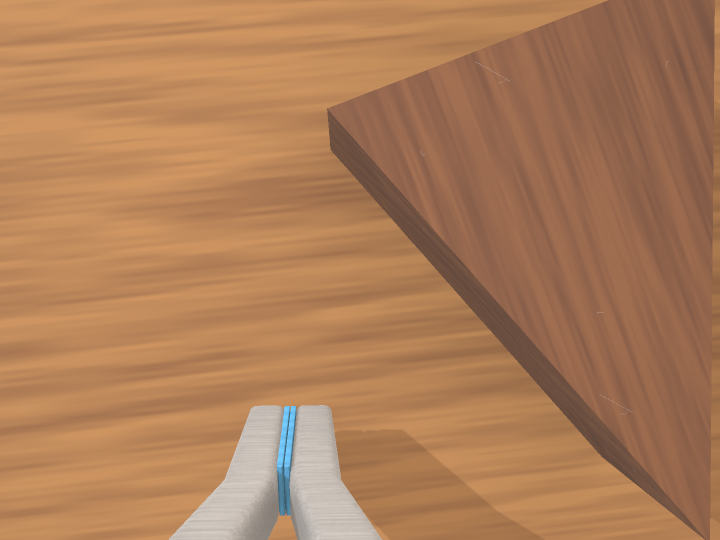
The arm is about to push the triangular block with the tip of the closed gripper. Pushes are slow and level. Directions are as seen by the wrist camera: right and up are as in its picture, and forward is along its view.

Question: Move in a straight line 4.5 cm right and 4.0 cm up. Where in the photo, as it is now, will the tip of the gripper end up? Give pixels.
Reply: [509, 234]

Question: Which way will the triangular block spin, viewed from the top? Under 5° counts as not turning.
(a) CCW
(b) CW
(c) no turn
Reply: c
